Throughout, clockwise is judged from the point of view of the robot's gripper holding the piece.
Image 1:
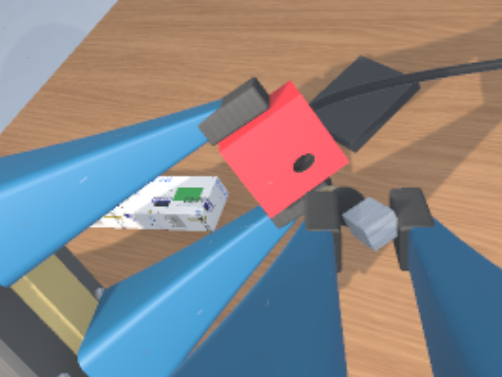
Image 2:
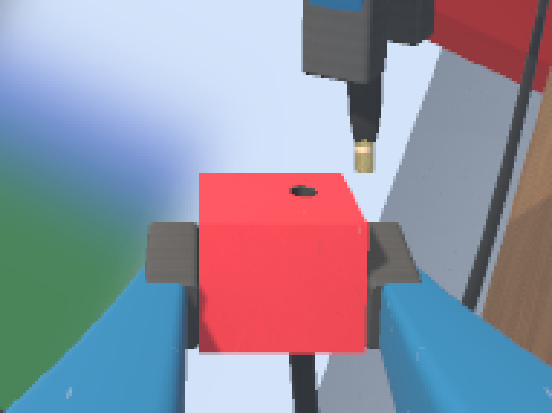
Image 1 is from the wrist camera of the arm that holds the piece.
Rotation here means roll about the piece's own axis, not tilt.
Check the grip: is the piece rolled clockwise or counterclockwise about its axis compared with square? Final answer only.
Counterclockwise
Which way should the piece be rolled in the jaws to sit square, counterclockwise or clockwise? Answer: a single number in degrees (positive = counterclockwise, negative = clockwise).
-26
